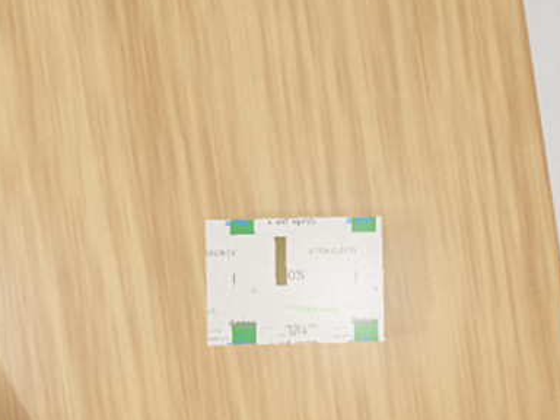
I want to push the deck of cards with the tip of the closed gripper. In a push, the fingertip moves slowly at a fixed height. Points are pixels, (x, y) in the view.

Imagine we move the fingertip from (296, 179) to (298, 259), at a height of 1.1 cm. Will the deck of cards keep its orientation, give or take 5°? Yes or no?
Yes
